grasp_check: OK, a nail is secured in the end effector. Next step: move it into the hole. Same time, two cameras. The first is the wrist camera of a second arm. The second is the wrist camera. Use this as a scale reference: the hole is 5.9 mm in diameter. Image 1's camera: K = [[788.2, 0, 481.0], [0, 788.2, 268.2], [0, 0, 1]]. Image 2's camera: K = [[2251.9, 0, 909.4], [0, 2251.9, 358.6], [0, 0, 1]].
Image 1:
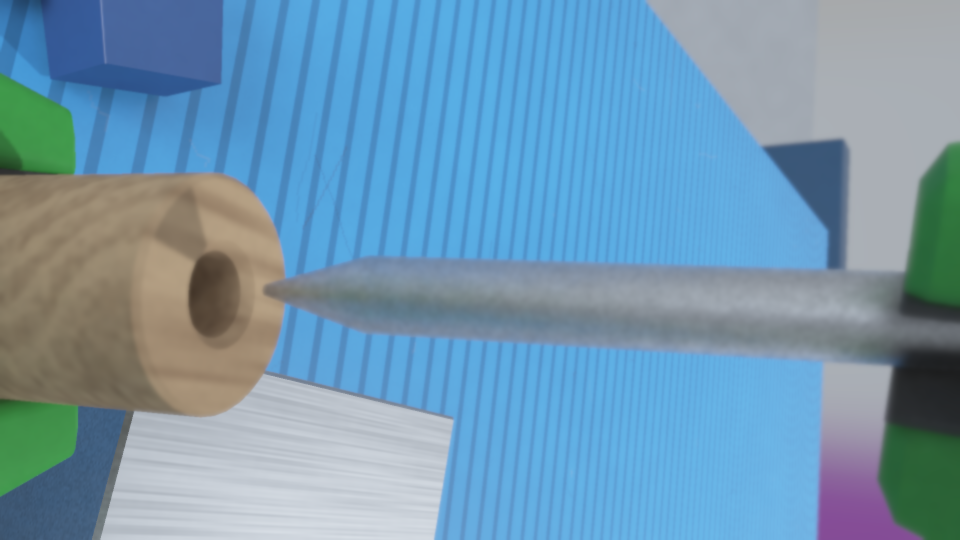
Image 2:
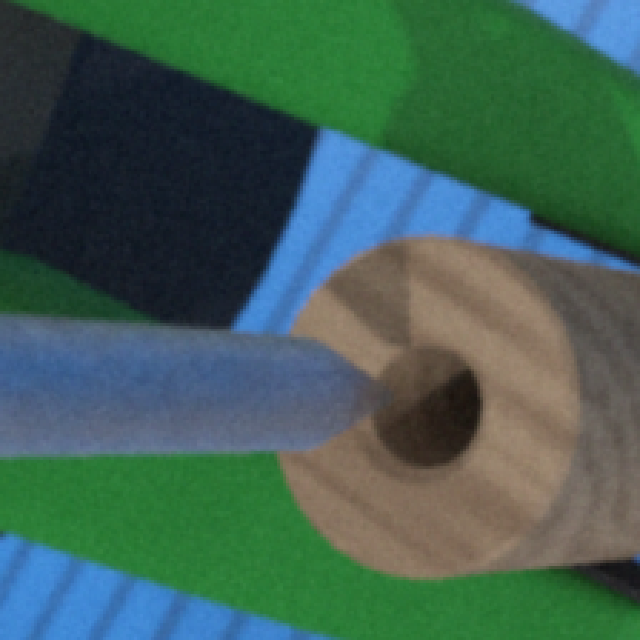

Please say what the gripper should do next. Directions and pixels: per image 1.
It's lined up and straight, so guide it straight in.
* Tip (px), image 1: (265, 289)
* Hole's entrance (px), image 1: (223, 294)
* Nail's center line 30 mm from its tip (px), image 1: (744, 311)
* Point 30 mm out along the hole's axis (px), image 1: (683, 312)
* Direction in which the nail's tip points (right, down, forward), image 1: [-0.96, -0.03, 0.29]
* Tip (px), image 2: (386, 395)
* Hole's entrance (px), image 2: (418, 406)
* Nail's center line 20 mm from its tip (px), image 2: (114, 388)
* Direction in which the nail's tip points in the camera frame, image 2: [0.28, 0.03, 0.96]
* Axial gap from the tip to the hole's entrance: 3.3 mm
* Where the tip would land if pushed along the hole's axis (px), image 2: (421, 397)
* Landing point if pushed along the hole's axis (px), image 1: (223, 288)
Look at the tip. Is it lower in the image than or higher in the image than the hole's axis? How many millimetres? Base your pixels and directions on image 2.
Higher, 0.4 mm
